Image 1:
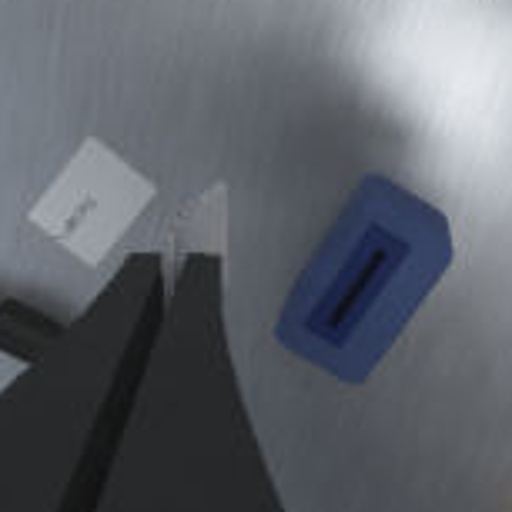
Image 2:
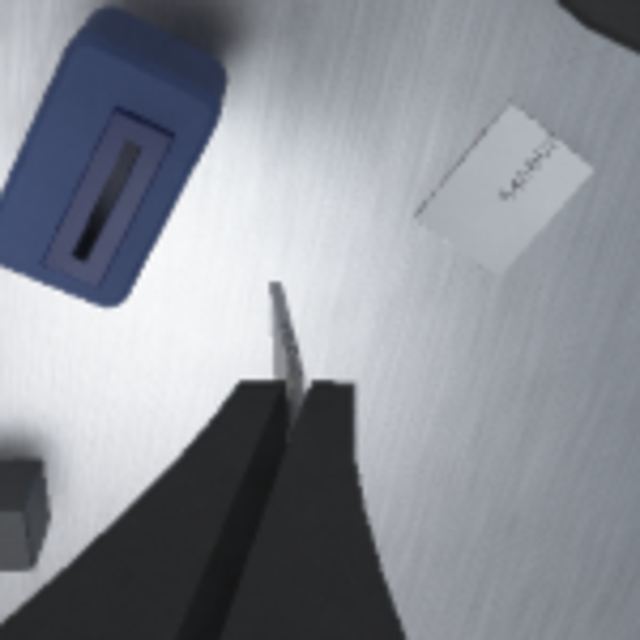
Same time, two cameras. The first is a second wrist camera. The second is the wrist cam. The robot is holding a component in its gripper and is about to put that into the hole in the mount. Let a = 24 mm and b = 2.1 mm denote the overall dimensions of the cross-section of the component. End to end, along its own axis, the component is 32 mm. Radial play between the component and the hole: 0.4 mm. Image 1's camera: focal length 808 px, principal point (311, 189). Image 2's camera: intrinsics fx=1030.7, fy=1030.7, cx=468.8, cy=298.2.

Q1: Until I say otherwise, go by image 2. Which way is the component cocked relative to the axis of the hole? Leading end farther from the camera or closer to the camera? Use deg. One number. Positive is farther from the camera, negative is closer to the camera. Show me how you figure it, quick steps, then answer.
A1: Leading end at (278, 344)
20 mm back along its center line: (291, 403)
If it were straight, that would be at (277, 406)
The difference has a component of 4.6 px closer to the camera
At about 5.49 px/mm, that's 4.6 / 5.49 = 0.8 mm
Its back end leans asin(0.8 / 20) = 2° that way, so its leading end points farther from the camera
Answer: 2

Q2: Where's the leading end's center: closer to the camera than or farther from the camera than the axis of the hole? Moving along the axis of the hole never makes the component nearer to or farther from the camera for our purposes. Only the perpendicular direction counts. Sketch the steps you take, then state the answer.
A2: Image 2: leading end at (278, 344), hole at (106, 202)
Image 1: leading end at (223, 233), hole at (355, 289)
Let g be the gap along the axis, d the offset away from image 2's camera, and s the offset to the right in image 2
s ≈ 33.2 mm
In image 2 it looks 11.4 mm out along the axis: 0.4 g + 0.9 d - 0.2 s = 11.4
In image 1 it looks -8.0 mm out along the axis: 0.4 g - 0.91 d - 0.15 s = -8.0
Solving: g = 18.9 mm, d = 11.6 mm
Answer: farther

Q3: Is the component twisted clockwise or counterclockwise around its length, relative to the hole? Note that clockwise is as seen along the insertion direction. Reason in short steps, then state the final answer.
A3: Across its leading end, its midline runs from (272, 344) to (284, 343)
Matched to the hole, that would run from (272, 342) to (283, 346)
So it's rolled about 29° counterclockwise
Answer: counterclockwise
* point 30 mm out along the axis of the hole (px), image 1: (347, 345)
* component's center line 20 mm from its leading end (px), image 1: (191, 266)
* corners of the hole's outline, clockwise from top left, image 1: (377, 247), (387, 253), (334, 330), (324, 324)
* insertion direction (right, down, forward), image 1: [0.11, -0.27, 0.96]
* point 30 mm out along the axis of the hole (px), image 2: (74, 276)
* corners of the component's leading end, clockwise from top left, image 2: (268, 281), (281, 280), (287, 402), (275, 403)
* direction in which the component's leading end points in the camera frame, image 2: [-0.26, -0.43, 0.86]
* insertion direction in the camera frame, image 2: [-0.15, -0.45, 0.88]
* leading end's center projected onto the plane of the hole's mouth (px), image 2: (279, 295)
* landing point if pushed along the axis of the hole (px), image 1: (240, 208)

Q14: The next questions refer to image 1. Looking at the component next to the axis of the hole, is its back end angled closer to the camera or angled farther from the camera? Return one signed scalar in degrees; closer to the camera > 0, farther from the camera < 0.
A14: -3

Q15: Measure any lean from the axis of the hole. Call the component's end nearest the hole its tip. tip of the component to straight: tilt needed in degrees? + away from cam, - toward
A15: +3°
